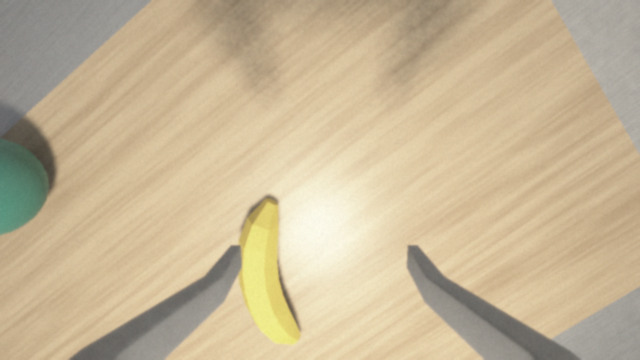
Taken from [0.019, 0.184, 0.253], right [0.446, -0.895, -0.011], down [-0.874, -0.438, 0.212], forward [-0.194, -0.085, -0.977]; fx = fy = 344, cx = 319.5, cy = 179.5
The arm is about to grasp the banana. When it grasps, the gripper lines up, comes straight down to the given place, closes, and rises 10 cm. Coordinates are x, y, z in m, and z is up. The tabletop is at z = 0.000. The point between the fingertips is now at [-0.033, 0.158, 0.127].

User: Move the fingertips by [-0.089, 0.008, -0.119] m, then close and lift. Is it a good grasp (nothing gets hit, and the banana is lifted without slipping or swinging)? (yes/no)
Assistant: yes

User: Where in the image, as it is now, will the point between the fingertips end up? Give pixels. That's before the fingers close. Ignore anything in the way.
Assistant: [264, 281]

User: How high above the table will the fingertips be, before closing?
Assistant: 0.008 m
